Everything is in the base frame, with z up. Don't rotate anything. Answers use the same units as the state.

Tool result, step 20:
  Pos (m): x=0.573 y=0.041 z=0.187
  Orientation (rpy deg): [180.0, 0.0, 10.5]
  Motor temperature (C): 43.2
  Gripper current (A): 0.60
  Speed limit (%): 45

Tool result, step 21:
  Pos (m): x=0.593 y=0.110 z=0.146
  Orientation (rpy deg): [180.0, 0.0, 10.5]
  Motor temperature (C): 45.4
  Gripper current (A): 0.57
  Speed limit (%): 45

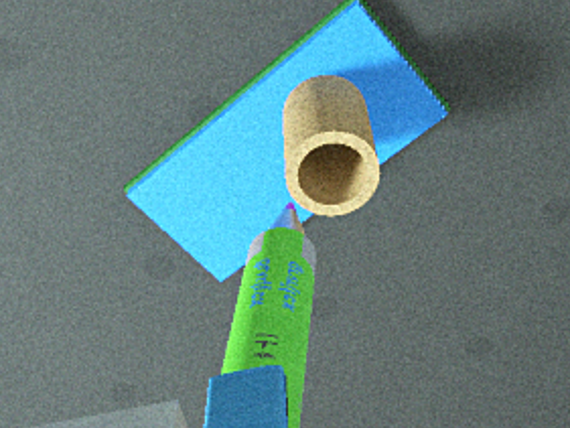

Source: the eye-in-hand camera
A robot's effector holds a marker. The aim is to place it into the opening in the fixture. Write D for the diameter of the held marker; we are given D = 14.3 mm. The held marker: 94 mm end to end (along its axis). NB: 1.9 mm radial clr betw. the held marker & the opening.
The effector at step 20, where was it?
x=0.573 y=0.041 z=0.187
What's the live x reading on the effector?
0.593 m
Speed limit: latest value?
45%
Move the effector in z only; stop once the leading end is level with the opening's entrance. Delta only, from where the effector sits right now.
x=0.000 y=0.000 z=-0.028
